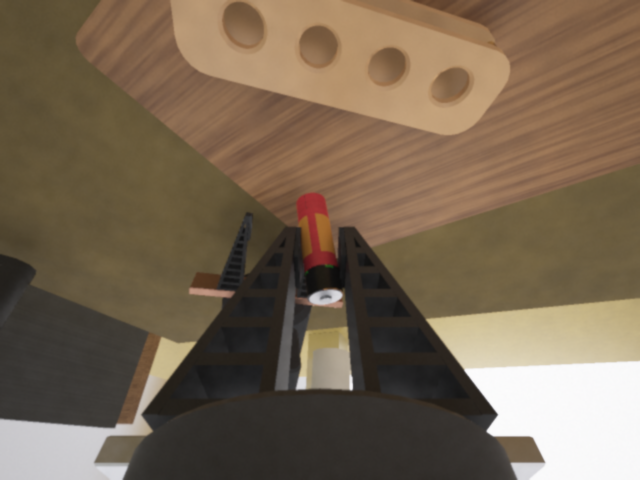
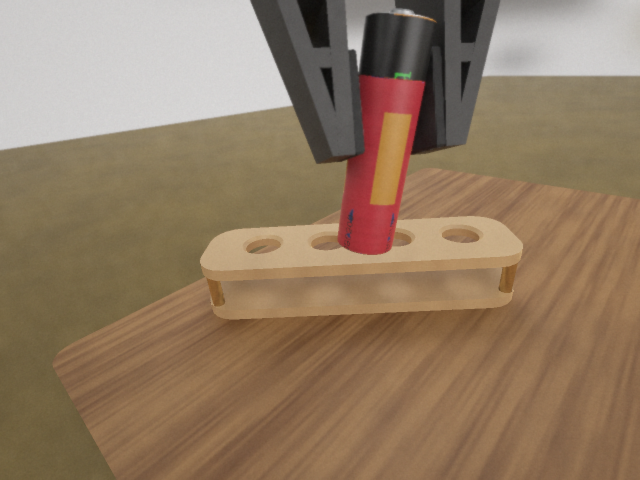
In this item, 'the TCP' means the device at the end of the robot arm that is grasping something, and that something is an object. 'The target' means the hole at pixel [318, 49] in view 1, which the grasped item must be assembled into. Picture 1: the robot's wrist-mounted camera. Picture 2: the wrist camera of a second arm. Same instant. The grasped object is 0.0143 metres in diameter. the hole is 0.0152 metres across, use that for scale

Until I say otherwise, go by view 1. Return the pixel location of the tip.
(310, 202)

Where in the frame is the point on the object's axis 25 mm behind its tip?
(317, 244)

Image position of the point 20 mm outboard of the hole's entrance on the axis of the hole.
(315, 76)

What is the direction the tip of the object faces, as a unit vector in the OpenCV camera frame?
[-0.13, -0.81, 0.57]

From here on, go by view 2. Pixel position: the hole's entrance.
(327, 240)

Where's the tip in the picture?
(364, 243)

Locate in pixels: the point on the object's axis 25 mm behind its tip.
(380, 145)

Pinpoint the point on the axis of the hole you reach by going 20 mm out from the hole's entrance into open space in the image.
(324, 196)

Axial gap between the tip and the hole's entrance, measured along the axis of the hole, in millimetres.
26.9 mm

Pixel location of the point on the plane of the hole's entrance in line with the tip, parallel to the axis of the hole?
(365, 323)

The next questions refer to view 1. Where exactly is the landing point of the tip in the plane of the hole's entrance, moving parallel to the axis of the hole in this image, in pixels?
(313, 164)

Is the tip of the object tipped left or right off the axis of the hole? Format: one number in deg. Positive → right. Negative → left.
-10

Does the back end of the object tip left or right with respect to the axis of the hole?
right

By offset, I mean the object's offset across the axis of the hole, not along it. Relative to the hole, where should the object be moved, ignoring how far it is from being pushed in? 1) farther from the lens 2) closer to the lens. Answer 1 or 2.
2

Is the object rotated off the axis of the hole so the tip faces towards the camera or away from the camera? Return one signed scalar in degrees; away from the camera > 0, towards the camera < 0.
+1

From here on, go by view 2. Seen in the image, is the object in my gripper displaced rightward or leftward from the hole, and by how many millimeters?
Rightward, 11.8 mm

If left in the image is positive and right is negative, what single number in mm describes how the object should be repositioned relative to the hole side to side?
+11.8 mm

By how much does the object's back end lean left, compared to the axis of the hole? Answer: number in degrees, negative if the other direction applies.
-9

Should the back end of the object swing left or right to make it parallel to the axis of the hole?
left
